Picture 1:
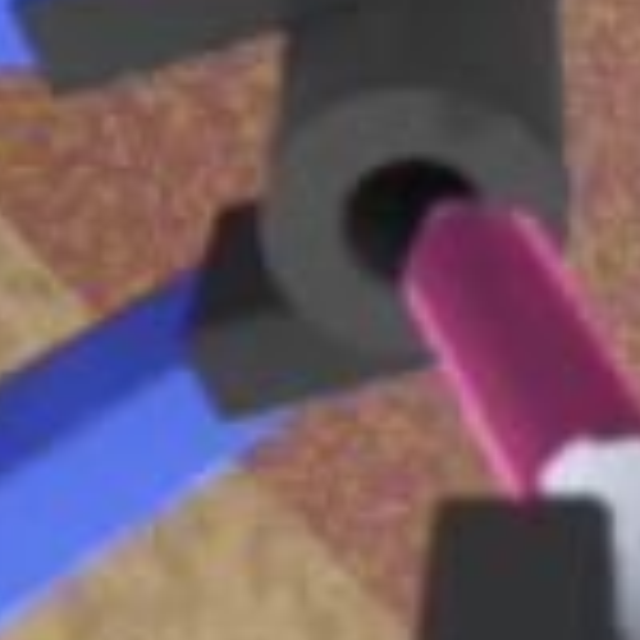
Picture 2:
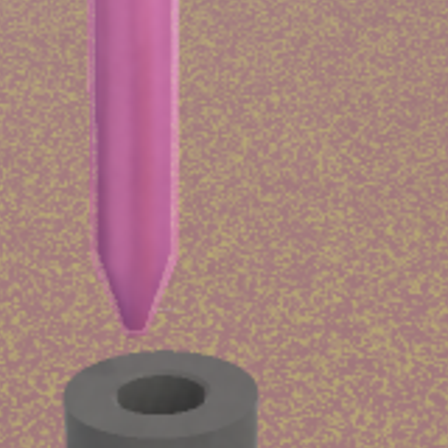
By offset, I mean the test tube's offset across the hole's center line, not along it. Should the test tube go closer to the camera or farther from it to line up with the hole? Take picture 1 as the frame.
Farther

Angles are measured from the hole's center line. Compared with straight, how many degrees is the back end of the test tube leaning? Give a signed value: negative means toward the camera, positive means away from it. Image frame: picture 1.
-5°

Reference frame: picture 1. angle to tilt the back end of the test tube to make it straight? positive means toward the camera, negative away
-5°

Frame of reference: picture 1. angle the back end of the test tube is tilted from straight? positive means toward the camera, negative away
+5°

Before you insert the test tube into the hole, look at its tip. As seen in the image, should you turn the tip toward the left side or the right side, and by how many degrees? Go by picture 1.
The right side, 14 degrees

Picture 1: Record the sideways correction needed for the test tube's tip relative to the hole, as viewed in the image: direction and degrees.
Right, 14°

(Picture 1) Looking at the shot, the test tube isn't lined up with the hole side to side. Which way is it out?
Right

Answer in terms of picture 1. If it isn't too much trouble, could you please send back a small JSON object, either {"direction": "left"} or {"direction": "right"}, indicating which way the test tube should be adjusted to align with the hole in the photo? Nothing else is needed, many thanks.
{"direction": "left"}
